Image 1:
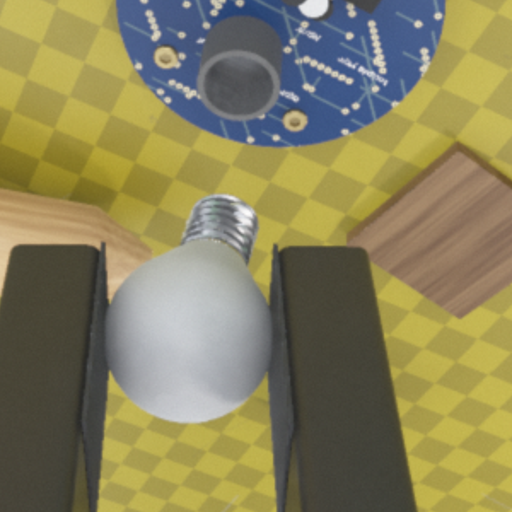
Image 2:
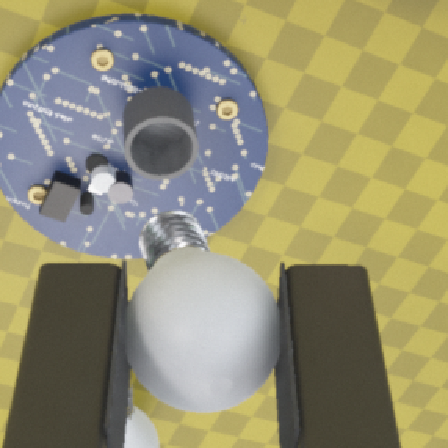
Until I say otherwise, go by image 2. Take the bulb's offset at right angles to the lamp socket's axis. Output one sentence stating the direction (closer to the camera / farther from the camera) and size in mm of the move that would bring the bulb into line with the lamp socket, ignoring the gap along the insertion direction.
Move it 4 mm farther from the camera.

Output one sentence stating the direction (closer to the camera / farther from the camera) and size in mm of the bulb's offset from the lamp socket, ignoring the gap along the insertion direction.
The bulb is 4 mm closer to the camera.

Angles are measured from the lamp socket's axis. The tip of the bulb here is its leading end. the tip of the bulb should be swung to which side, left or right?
right

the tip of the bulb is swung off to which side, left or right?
left

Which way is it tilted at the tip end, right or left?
left
